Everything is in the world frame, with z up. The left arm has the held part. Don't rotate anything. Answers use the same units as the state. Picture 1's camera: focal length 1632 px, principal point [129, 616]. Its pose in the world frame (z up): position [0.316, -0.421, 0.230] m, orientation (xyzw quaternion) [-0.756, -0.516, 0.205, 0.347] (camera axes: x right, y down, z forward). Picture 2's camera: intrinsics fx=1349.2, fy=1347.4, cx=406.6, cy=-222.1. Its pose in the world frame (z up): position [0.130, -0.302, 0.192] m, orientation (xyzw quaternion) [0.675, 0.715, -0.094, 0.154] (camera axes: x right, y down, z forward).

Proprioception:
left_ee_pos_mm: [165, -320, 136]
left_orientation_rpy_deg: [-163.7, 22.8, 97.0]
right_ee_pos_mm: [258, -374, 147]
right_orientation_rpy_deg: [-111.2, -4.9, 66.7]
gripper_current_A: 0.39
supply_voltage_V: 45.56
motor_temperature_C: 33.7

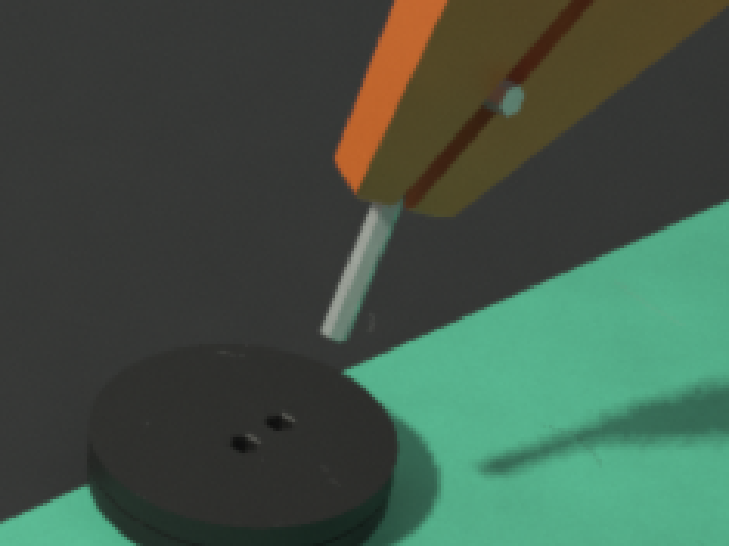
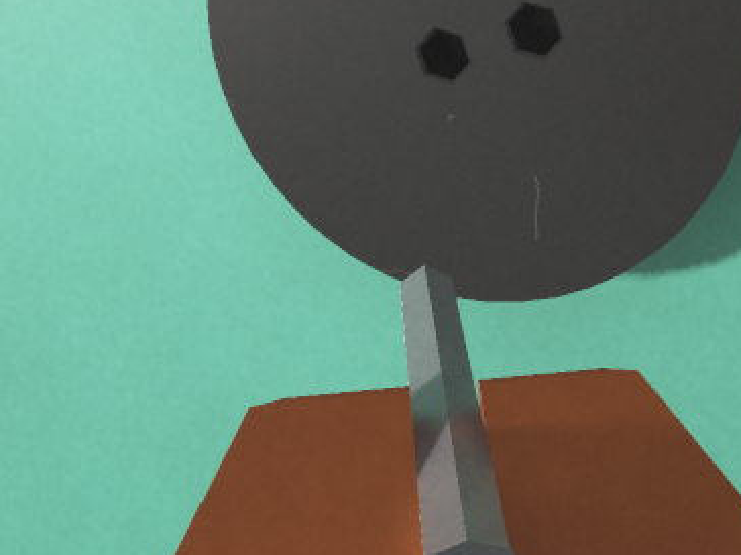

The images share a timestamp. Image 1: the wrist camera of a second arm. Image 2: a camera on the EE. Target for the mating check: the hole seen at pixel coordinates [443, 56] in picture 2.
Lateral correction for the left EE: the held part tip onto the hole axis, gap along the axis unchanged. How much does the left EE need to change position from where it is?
[-8, -6, 0]
